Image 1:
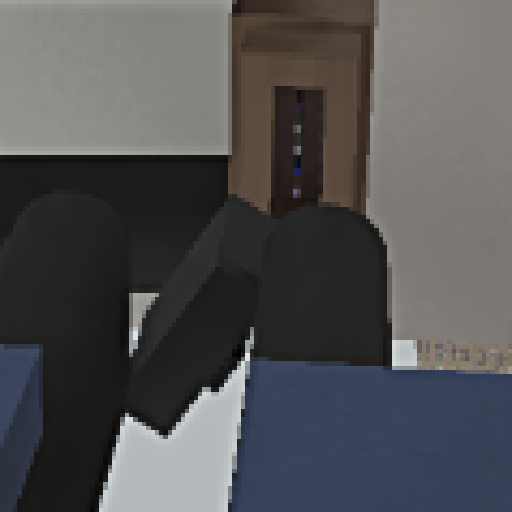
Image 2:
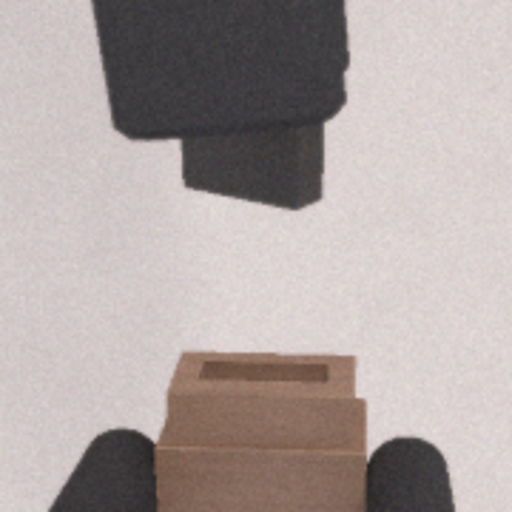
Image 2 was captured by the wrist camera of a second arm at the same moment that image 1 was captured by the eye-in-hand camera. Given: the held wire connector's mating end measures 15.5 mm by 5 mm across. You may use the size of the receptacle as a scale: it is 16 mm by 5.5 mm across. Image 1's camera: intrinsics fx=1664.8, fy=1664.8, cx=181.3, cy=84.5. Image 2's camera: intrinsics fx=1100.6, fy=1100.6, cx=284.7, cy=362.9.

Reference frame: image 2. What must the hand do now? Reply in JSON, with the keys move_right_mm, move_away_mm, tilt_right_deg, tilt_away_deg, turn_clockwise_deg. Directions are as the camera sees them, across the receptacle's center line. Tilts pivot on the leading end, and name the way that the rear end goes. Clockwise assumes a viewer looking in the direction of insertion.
{"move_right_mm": 1.2, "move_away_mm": 6.9, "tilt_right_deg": 0, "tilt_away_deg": 1, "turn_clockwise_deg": -31}

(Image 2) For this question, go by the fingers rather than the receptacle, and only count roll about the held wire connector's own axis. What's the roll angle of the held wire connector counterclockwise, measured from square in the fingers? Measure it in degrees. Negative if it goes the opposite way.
-31.5
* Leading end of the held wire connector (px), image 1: (210, 266)
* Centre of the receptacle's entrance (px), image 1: (297, 156)
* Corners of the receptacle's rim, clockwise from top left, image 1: (272, 86), (325, 88), (320, 224), (269, 222)
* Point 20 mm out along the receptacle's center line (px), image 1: (288, 250)
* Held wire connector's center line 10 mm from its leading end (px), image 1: (197, 323)
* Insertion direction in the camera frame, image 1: [0.10, -0.40, 0.91]
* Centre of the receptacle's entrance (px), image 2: (264, 371)
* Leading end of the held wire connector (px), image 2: (251, 194)
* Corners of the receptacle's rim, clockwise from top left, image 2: (203, 361), (329, 364), (327, 382), (197, 379)
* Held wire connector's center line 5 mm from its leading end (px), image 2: (251, 149)
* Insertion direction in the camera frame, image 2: [0.00, 0.91, 0.41]
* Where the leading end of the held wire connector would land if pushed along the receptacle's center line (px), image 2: (255, 395)
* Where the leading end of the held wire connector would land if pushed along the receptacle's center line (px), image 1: (230, 149)
